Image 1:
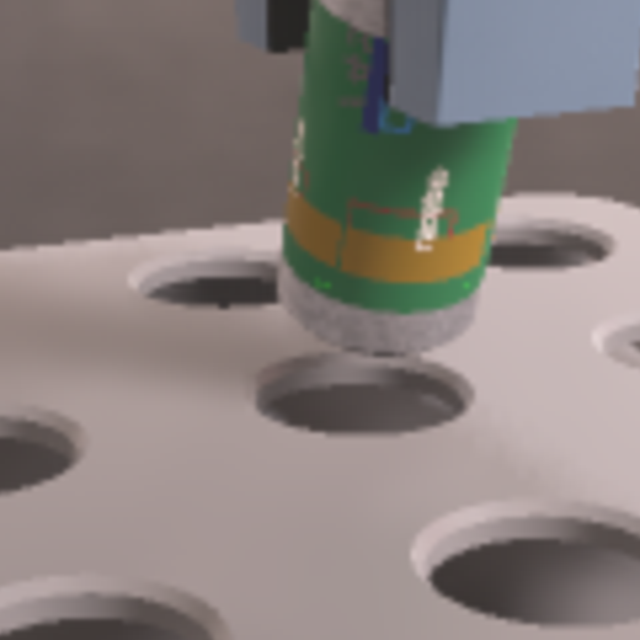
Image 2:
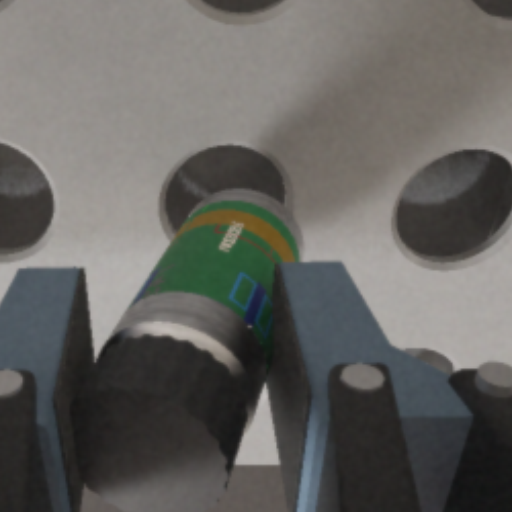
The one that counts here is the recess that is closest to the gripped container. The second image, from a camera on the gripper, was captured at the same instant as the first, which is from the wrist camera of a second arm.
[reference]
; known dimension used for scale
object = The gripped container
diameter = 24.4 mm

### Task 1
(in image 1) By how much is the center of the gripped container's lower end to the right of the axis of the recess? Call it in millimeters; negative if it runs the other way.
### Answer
1.7
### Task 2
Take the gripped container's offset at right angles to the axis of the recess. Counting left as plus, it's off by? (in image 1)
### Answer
-1.7 mm
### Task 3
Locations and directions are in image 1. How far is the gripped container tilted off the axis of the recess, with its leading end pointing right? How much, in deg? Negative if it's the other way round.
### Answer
-6.8
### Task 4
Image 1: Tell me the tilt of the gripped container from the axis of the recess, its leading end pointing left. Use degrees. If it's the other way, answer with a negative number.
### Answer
6.8
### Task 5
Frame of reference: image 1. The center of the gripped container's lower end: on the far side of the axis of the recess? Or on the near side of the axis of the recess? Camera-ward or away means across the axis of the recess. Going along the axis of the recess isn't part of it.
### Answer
Far side
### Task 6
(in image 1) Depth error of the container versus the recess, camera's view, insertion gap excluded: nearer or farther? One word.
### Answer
farther
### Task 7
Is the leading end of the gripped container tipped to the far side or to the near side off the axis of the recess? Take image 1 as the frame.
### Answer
Far side
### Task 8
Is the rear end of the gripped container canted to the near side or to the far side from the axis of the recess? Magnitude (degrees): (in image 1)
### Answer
15.6° to the near side
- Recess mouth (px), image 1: (359, 391)
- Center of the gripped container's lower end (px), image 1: (374, 307)
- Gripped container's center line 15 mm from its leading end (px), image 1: (392, 201)
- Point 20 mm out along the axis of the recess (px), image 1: (361, 232)
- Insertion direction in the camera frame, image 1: [0.00, 0.93, 0.37]
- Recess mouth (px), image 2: (226, 207)
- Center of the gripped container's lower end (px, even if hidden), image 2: (244, 243)
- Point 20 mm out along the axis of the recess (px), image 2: (232, 253)
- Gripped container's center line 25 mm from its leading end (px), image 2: (213, 307)
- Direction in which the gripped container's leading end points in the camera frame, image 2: [0.30, -0.58, 0.76]
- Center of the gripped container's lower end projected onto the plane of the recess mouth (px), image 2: (240, 222)
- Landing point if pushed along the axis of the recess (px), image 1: (373, 378)
